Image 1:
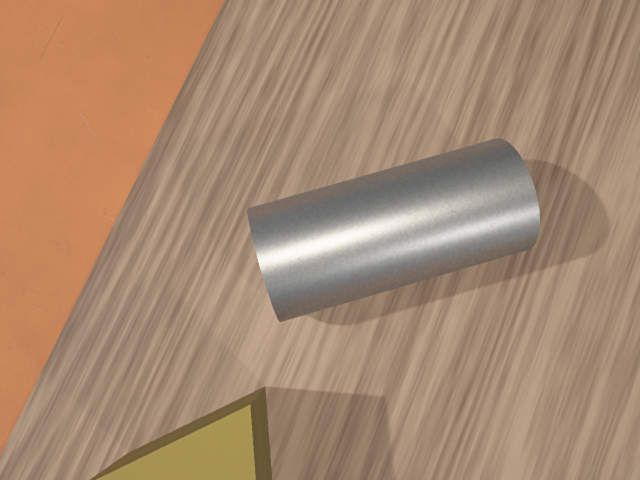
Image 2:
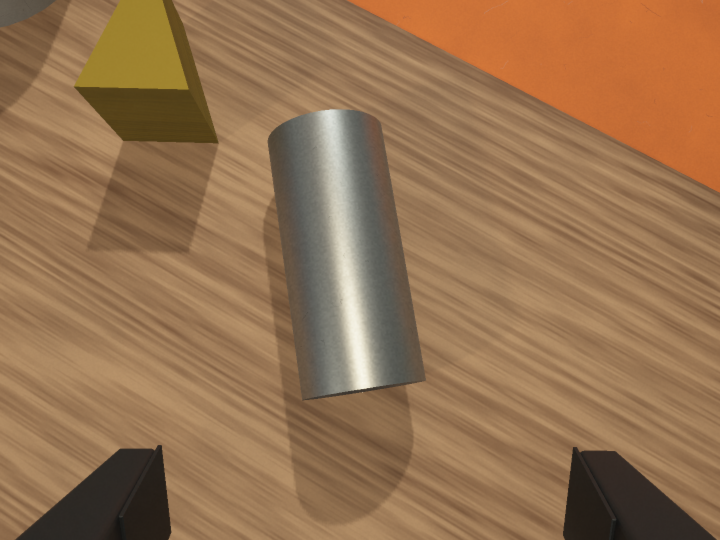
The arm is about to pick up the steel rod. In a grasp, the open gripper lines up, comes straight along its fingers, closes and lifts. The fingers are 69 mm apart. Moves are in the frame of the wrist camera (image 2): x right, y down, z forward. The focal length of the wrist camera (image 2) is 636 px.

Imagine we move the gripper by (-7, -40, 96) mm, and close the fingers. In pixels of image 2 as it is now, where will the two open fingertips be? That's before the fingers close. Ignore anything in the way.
(236, 262) and (449, 263)

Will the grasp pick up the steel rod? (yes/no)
no
